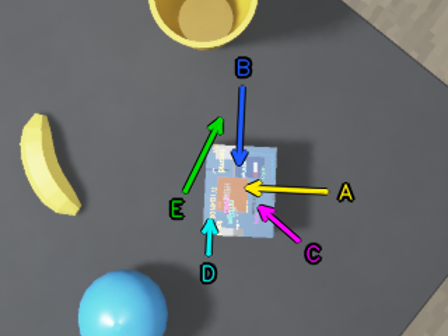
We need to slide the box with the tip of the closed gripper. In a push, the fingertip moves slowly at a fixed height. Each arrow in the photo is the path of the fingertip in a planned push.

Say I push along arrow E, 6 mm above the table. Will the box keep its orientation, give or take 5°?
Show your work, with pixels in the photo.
The push goes from (185, 191) to (220, 120).
In the photo, it goes mostly up.
The center of mass is at (239, 189).
The push's line passes left of the center of mass.
Pushing up, left of the center of mass, turns it clockwise.
Answer: No.
